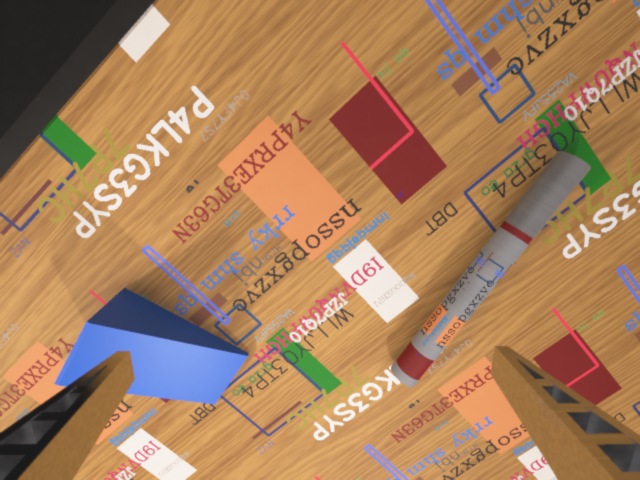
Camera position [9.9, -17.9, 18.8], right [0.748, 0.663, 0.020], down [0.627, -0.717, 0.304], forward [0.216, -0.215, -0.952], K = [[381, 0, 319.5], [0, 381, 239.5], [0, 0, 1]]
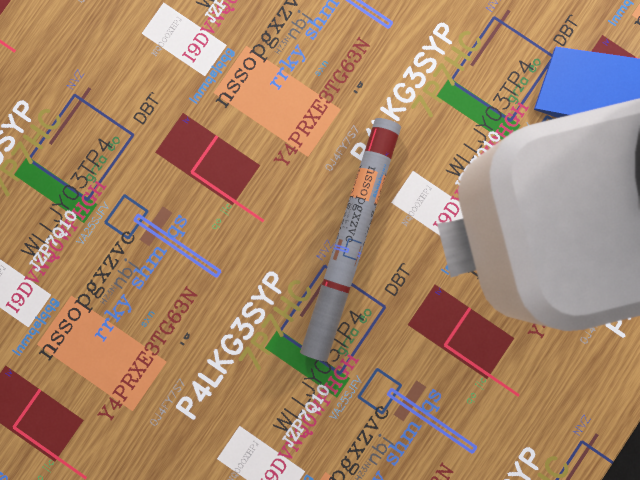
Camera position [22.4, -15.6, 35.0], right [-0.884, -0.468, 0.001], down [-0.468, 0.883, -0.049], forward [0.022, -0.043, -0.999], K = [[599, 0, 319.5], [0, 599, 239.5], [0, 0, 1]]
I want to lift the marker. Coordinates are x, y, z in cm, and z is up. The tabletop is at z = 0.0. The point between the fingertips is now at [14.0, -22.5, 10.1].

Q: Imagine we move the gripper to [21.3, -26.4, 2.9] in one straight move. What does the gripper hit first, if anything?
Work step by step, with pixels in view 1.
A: Path of the gripper's tip: [314, 362] to [370, 404]
Height above the table: 10.1 cm to 2.9 cm
Nothing is in the way.
Answer: Nothing

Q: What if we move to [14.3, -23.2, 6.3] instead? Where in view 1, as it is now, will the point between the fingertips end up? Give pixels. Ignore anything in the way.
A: [307, 314]

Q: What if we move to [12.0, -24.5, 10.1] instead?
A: [209, 368]

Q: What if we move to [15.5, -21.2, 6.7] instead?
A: [370, 301]

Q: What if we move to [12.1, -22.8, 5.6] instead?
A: [270, 264]
